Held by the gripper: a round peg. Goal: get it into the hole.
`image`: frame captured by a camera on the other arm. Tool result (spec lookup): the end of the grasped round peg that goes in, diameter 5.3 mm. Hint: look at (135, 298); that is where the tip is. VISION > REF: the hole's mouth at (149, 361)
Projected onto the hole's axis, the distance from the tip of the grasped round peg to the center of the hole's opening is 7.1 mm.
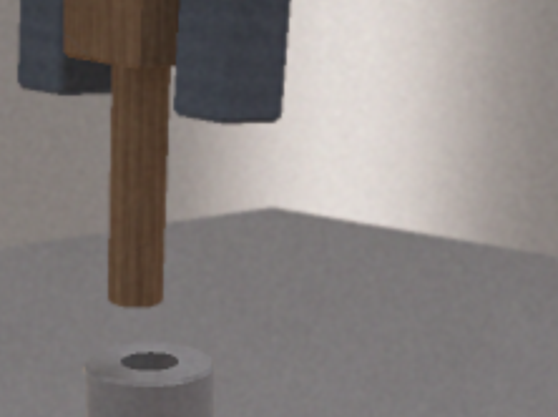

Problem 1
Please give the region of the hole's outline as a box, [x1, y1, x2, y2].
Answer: [120, 352, 178, 370]

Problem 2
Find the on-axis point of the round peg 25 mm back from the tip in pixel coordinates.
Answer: (142, 36)

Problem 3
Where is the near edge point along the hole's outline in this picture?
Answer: (150, 370)

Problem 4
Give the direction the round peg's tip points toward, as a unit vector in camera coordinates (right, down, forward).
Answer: [-0.04, 0.89, 0.45]

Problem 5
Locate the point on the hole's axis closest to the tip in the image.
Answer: (149, 292)

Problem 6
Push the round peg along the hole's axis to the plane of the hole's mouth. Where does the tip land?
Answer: (135, 367)

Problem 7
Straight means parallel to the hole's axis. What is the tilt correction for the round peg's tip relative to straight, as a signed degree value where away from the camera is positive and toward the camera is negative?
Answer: -4°

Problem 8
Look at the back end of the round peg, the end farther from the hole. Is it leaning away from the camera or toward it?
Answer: Toward it

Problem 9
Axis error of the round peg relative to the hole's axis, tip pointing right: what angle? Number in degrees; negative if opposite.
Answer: -2

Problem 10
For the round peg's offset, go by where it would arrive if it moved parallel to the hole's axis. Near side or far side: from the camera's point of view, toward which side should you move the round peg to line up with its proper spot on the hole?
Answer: Far side
